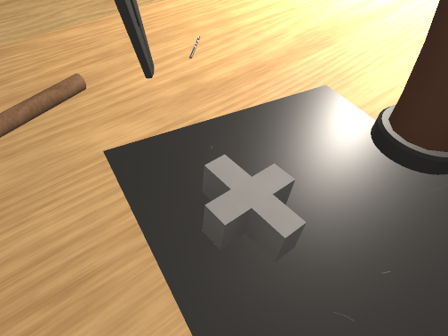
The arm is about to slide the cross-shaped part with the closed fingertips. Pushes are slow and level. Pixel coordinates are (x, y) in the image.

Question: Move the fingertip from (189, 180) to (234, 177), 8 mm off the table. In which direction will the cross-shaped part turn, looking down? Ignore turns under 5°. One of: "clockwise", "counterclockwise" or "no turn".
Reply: clockwise
